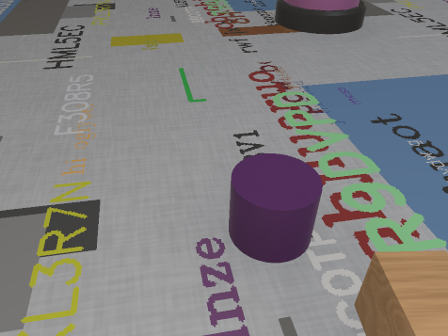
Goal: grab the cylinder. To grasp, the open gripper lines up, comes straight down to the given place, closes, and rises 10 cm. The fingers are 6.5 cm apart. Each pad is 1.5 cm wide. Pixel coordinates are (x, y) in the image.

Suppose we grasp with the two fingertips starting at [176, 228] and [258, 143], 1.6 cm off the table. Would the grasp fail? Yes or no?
Yes
